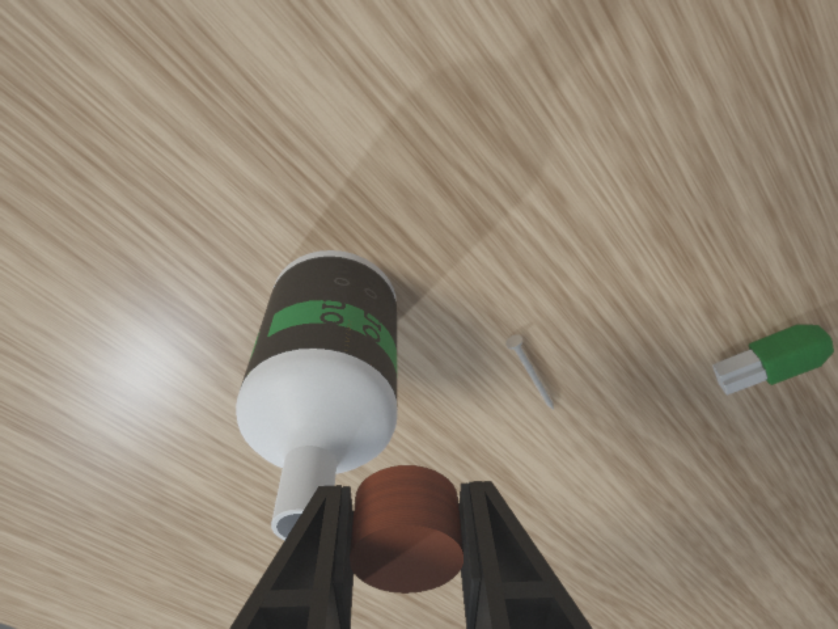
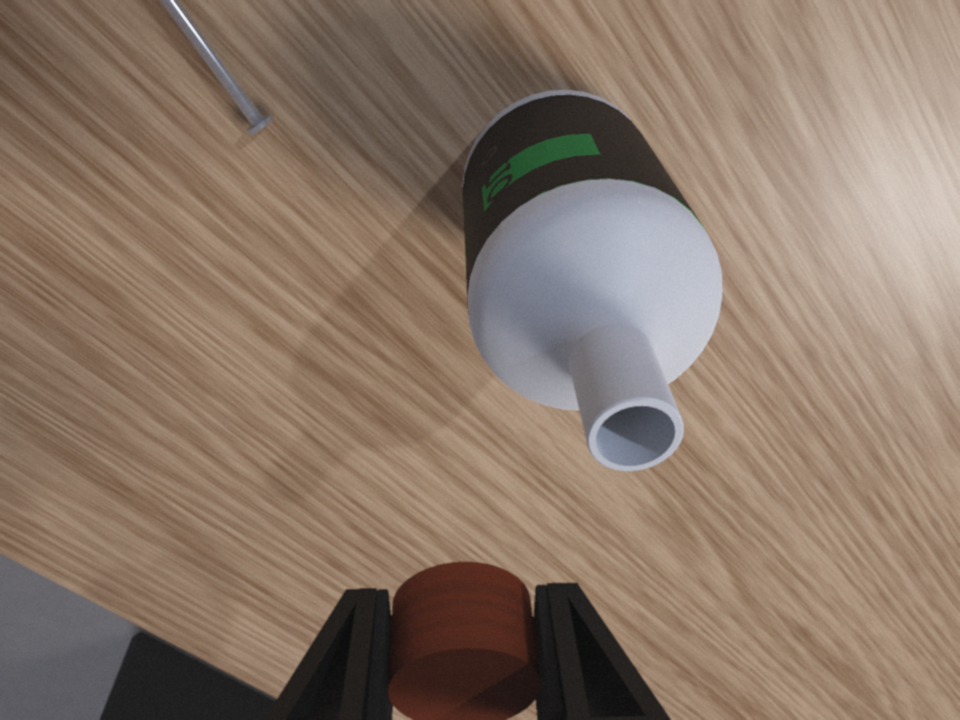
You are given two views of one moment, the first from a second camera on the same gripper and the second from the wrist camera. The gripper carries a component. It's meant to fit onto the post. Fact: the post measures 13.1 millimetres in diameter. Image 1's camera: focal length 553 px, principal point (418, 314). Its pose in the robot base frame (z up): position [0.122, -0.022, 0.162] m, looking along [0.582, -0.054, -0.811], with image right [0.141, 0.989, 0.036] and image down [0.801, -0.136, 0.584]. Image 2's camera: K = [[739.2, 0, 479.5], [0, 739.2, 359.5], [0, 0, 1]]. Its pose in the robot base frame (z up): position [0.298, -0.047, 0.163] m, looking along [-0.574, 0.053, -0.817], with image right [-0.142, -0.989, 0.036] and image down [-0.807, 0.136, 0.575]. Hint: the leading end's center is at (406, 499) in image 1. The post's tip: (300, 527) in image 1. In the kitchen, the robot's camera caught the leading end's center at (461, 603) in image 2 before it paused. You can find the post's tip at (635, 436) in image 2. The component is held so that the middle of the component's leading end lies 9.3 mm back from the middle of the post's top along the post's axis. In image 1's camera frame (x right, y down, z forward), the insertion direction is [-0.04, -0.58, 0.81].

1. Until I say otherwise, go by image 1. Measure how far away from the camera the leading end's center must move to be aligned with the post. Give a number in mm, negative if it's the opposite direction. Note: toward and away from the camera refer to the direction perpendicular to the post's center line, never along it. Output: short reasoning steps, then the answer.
Image 1: leading end at (406, 499), post at (300, 527)
Image 2: leading end at (461, 603), post at (635, 436)
Let g be the gap along the axis, d the offset away from image 1's camera, and s the offset to the right in image 1
s ≈ 21.1 mm
In image 1 it looks -6.7 mm out along the axis: 0.84 g + 0.54 d - 0.05 s = -6.7
In image 2 it looks 15.6 mm out along the axis: 0.68 g - 0.65 d - 0.33 s = 15.6
Solving: g = 9.3 mm, d = -25.0 mm
Answer: 25.0

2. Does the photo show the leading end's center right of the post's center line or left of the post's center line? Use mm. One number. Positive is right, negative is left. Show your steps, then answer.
Leading end at (406, 499), post at (300, 527)
Gap along the axis ≈ 9.3 mm
Pushed straight on, it lands at (405, 460)
Its miss has a component of 99.3 px right
Scale that way ≈ 4.7 px/mm
Offset = 99.3 / 4.7 = 21.1 mm
Answer: 21.1

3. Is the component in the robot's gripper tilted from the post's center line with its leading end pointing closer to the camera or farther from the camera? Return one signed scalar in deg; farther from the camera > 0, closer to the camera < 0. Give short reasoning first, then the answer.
If it were straight, the component would be seen about 54° from end-on
It's seen about 52° from end-on
Its tail end leans 54 - 52 = 2° closer to the camera, so its leading end points farther from the camera
Answer: 2
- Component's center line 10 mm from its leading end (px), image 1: (406, 546)
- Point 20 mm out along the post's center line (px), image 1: (286, 619)
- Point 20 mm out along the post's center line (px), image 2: (672, 553)
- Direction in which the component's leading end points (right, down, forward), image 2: [-0.05, -0.61, 0.79]
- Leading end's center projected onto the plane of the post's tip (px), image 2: (460, 551)
